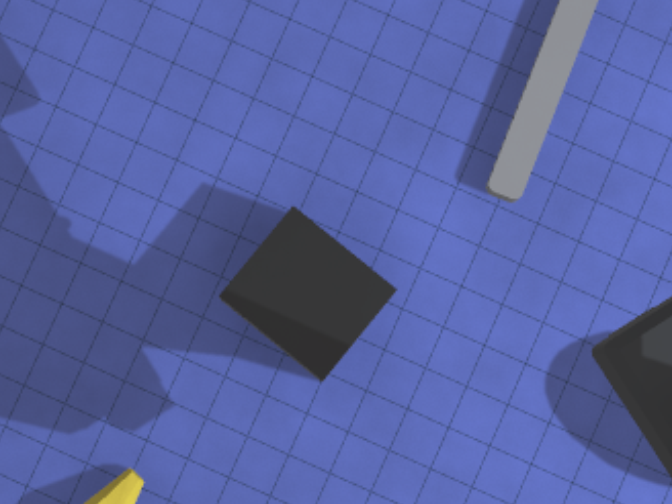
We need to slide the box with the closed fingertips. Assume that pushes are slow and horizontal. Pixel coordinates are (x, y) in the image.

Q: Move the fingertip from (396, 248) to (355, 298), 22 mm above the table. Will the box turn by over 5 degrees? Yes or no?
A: Yes
